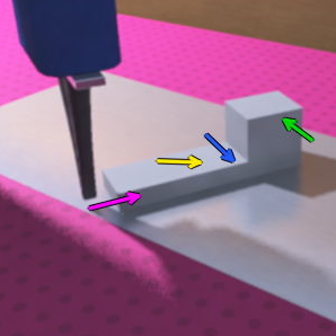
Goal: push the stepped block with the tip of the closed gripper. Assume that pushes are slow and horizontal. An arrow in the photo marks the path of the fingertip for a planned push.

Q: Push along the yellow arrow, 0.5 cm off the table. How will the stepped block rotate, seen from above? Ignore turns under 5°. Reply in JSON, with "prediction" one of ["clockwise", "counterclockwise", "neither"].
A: {"prediction": "counterclockwise"}
